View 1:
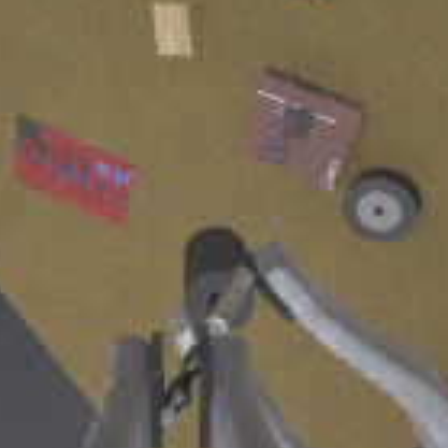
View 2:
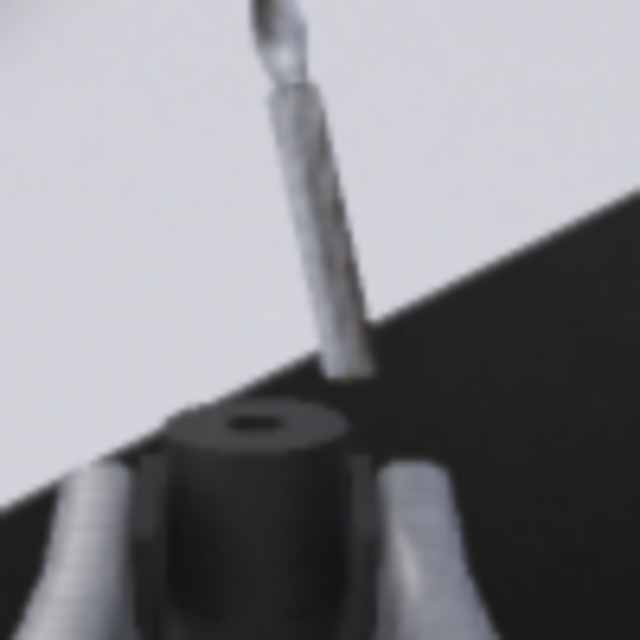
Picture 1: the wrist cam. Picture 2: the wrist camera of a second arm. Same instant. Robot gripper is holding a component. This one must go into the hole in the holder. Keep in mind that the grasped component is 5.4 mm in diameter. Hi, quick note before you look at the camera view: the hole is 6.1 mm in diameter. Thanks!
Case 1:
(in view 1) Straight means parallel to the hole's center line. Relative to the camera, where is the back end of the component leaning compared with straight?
Toward the camera
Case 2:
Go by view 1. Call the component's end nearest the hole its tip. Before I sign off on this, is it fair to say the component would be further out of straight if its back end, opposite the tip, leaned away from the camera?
No
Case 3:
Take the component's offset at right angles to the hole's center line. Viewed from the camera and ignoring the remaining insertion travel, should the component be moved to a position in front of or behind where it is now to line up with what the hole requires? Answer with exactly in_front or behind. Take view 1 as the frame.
behind
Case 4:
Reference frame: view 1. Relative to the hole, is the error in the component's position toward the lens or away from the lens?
Toward the lens
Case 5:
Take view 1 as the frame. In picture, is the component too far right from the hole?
Yes
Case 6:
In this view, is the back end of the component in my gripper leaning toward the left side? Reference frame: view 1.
Yes
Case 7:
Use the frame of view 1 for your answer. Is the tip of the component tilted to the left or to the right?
The tip is tilted to the right.
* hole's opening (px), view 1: (219, 303)
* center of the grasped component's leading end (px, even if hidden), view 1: (242, 275)
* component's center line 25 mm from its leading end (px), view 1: (218, 321)
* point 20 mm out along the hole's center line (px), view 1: (223, 342)
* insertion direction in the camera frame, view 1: [0.00, -0.52, 0.85]
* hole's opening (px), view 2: (255, 423)
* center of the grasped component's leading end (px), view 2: (354, 376)
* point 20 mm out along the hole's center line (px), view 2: (253, 217)
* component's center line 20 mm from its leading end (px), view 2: (310, 175)
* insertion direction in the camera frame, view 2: [0.01, 0.93, 0.37]
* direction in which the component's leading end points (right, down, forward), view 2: [0.22, 0.95, 0.19]
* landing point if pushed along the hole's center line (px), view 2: (353, 411)
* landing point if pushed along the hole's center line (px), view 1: (241, 269)
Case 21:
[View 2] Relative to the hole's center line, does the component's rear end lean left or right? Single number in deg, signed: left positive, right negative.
12.8
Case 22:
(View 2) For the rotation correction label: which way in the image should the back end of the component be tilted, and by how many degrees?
Right, 12.8°
